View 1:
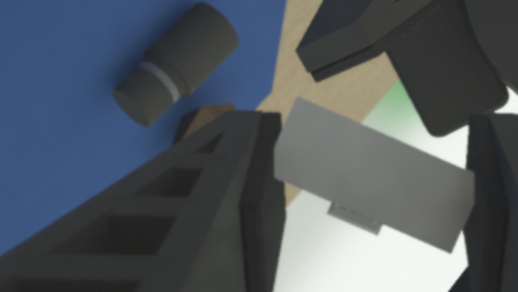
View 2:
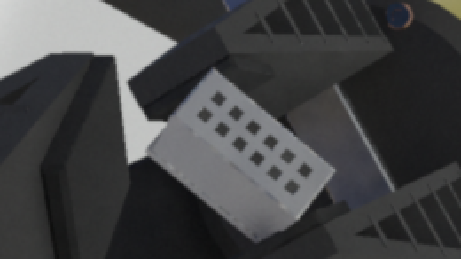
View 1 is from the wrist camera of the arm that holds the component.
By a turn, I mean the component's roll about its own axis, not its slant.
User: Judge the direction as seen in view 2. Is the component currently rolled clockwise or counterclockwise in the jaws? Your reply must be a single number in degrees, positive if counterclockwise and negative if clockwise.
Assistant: 23

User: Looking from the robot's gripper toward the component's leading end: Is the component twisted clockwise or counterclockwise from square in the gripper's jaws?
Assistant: clockwise

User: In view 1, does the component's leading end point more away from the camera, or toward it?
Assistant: away
